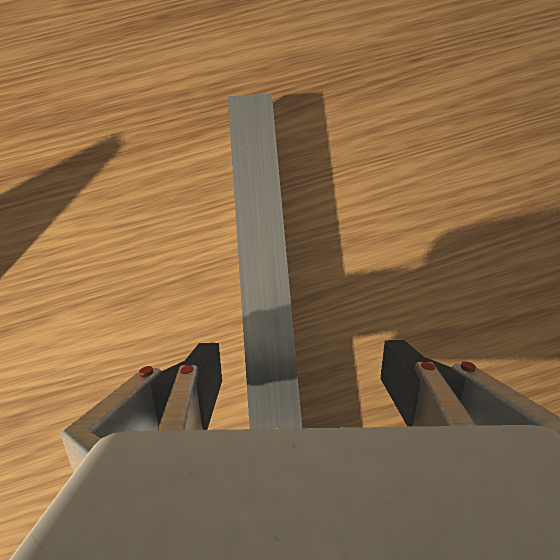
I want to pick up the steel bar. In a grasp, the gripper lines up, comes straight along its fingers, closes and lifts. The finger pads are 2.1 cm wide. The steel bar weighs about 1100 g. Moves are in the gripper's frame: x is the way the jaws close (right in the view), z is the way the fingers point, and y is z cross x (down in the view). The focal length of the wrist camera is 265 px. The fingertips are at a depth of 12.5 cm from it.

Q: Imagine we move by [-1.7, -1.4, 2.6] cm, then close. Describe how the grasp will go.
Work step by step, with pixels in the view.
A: Open fingertips: [197, 312] and [335, 310]
Their height above the table: 1.0 cm
Way in: clear.
The fingers overlap it by 2.2 cm from their tips.
Width at the pads: 2.6 cm
Once gripped, the pads press on it head-on.
Weight: about 1100 g
Center of mass: [267, 300]
The pads can hold that.
Answer: It's held firmly, and lifts cleanly.

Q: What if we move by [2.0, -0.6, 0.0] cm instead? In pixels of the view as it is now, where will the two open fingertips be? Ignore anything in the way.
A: [263, 350] and [426, 348]

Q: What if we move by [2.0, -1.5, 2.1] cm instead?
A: [263, 314] and [407, 312]

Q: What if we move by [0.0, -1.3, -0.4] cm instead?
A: [216, 342] and [388, 339]

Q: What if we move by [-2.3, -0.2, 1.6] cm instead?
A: [183, 341] and [326, 339]

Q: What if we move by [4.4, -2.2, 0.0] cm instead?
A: [315, 316] and [484, 314]

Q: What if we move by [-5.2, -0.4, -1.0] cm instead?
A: [93, 369] and [271, 366]
